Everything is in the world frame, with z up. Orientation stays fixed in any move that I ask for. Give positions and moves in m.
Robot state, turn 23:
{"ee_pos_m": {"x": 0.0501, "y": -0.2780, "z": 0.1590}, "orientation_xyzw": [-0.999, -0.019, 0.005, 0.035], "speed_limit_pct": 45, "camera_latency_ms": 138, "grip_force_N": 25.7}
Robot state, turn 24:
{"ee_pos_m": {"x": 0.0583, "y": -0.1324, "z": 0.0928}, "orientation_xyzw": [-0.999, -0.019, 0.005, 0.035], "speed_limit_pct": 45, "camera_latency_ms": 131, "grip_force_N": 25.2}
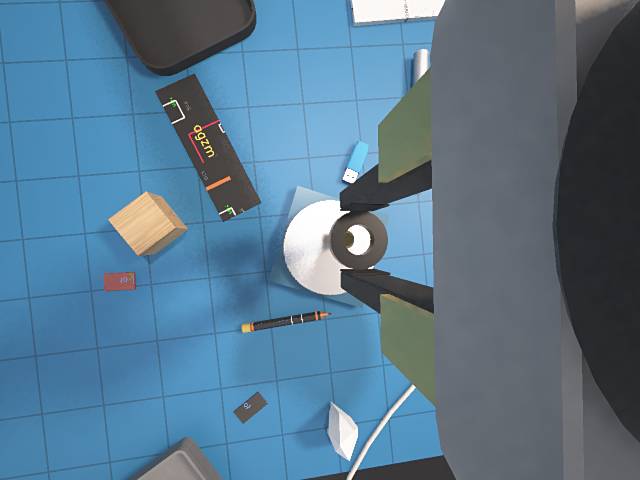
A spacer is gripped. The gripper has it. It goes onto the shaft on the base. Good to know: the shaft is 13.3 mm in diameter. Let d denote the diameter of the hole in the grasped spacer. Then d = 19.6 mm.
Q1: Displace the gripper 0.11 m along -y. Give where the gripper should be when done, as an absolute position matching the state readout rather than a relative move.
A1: {"x": 0.0583, "y": -0.2424, "z": 0.0928}
